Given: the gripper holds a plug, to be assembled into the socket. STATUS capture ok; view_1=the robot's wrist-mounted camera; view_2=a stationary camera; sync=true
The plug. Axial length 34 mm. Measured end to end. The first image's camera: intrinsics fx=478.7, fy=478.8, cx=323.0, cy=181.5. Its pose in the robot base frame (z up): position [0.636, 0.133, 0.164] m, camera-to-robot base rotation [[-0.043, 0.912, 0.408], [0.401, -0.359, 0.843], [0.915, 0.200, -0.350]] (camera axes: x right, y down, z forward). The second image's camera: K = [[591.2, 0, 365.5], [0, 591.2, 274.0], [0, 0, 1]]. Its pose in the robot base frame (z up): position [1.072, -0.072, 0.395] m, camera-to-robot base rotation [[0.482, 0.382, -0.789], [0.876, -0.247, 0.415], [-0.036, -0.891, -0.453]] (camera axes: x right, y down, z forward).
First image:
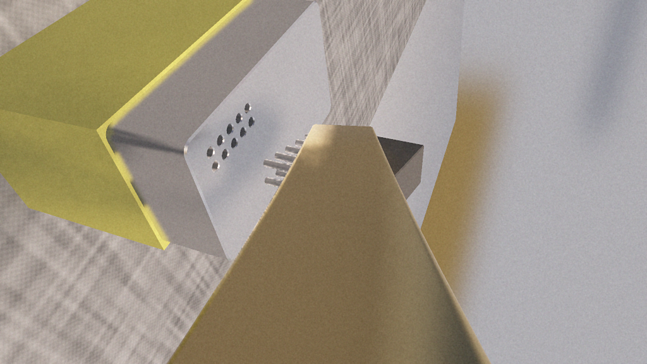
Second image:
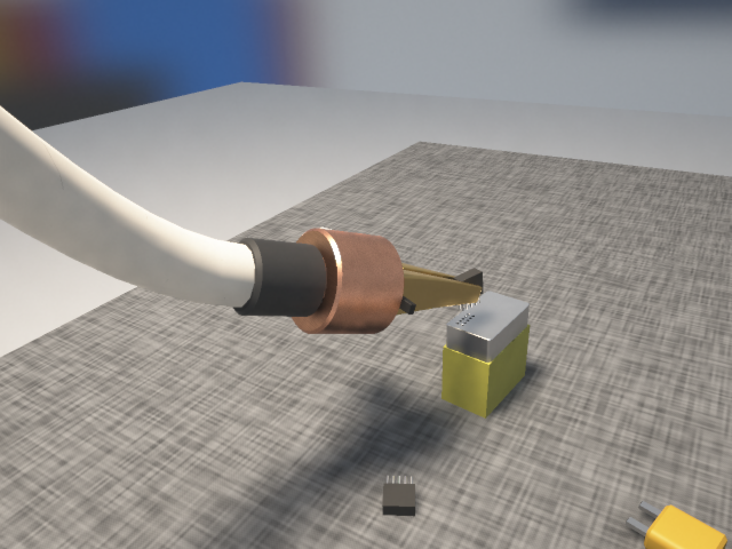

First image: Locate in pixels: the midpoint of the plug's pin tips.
(287, 157)
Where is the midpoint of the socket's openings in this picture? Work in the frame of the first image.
(232, 136)
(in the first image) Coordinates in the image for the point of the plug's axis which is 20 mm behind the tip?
(352, 172)
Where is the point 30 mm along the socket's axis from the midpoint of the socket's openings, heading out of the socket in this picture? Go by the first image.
(329, 155)
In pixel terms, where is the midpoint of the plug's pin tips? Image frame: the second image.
(469, 305)
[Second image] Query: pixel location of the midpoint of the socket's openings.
(465, 319)
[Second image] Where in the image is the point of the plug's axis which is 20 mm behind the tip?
(468, 287)
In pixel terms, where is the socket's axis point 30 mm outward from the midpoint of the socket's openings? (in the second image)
(466, 292)
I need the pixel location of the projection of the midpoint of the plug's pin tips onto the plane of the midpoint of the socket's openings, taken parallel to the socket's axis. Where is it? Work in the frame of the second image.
(468, 320)
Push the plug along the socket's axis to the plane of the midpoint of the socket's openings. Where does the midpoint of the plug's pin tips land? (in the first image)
(235, 146)
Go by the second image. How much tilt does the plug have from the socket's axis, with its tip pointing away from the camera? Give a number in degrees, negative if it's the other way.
2.6
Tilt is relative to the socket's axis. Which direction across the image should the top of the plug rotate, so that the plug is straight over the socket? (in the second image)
Right
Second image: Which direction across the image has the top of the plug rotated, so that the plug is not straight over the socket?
Left
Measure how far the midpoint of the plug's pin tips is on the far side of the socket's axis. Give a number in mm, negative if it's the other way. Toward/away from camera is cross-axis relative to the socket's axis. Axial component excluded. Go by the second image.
-2.0
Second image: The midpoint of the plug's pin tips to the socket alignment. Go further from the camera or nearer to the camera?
Further
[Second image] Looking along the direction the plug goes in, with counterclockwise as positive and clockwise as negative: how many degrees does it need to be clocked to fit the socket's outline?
18.2°
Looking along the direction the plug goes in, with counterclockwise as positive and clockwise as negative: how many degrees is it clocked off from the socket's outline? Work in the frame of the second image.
-18.2°
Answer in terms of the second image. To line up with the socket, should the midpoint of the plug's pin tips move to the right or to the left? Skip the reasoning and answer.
Left
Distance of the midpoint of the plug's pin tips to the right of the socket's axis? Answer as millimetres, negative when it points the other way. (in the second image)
3.2
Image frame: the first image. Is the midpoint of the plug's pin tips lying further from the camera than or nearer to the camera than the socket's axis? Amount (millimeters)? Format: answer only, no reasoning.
2.5 mm further
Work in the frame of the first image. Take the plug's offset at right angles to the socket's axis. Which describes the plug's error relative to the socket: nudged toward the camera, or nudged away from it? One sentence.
It's nudged away from the camera.
